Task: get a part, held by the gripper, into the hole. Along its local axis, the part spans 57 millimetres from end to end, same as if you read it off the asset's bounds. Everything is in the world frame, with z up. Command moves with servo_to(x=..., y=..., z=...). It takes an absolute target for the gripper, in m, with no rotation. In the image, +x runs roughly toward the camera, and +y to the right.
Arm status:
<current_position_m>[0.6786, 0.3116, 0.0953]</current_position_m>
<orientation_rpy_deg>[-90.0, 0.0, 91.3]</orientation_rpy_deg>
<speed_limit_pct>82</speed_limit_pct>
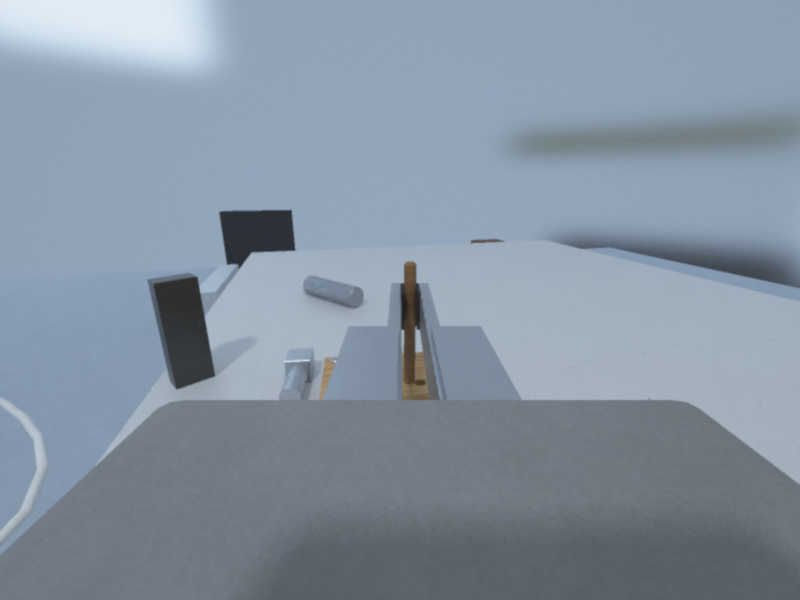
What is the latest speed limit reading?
82%
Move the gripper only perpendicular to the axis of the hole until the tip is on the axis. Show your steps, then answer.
Now at [0.6786, 0.3116, 0.0953]
Move by [-0.0008, 0.0051, 0.0000]
x: 0.6786 - 0.0008 = 0.6778
y: 0.3116 + 0.0051 = 0.3167
z: 0.0953 + 0.0000 = 0.0953
Final answer: servo_to(x=0.6778, y=0.3167, z=0.0953)
